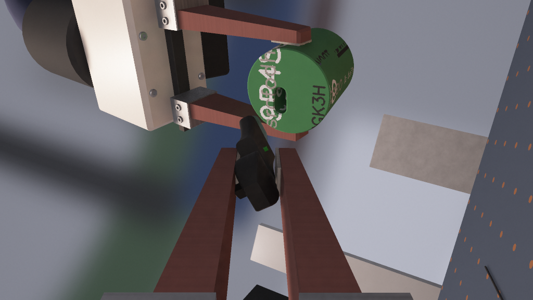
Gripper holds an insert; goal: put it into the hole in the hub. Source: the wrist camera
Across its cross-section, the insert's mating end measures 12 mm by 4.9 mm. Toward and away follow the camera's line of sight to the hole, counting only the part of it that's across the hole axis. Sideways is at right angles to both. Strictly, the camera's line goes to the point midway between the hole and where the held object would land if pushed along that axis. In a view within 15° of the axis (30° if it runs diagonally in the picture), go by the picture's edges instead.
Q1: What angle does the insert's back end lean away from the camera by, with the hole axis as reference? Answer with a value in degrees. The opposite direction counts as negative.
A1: -22

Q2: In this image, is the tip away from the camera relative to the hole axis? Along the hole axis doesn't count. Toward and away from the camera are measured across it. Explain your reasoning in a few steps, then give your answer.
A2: Tip at (257, 127), hole at (280, 100)
Gap along the axis ≈ 25.1 mm
Pushed straight in, it lands at (280, 106)
Its miss has a component of 3.5 px away from the camera
Scale that way ≈ 1.84 px/mm
Offset = 3.5 / 1.84 = 1.9 mm
Final answer: Yes

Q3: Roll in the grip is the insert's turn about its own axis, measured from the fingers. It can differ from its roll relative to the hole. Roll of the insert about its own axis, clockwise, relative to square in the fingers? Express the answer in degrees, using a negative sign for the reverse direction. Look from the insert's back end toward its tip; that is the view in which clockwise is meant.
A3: -27

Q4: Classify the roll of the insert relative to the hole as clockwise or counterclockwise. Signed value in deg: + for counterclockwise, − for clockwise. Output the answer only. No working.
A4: 26

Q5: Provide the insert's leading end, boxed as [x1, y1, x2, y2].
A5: [248, 115, 266, 139]

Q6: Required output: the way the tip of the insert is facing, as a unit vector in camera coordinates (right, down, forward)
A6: [-0.01, -0.39, 0.92]

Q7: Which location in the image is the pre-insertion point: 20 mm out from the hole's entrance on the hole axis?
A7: (262, 117)
